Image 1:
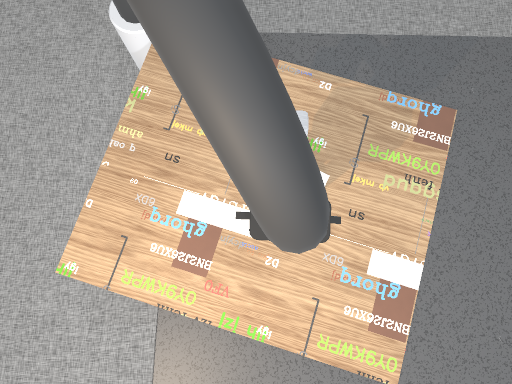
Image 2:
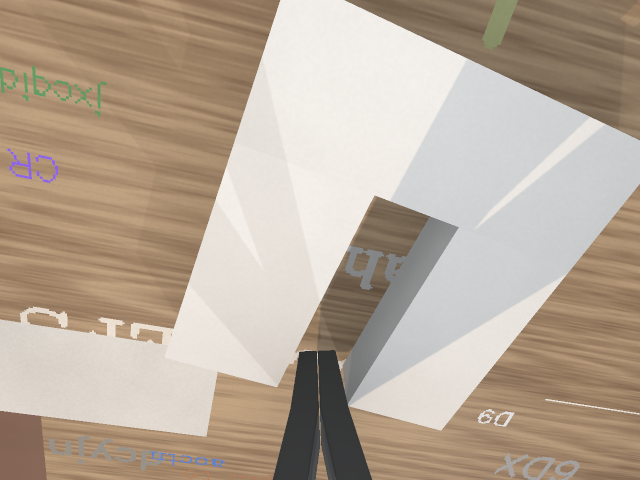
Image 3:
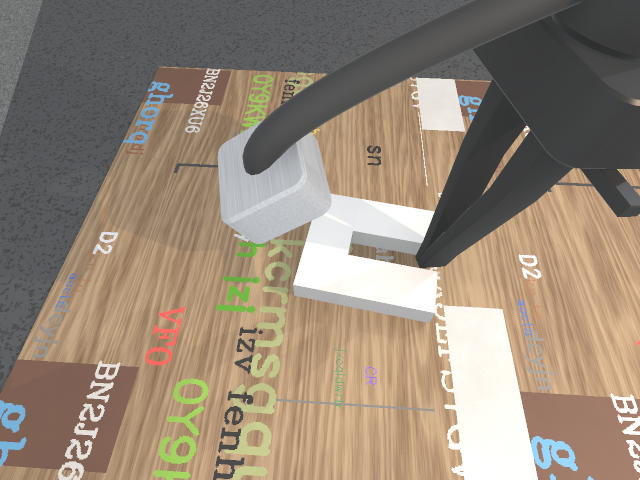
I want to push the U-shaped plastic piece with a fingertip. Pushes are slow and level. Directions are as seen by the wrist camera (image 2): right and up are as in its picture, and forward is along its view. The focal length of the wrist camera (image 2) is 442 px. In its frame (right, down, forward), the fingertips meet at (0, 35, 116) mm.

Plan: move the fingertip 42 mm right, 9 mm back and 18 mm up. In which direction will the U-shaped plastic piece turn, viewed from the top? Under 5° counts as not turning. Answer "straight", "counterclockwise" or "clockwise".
counterclockwise
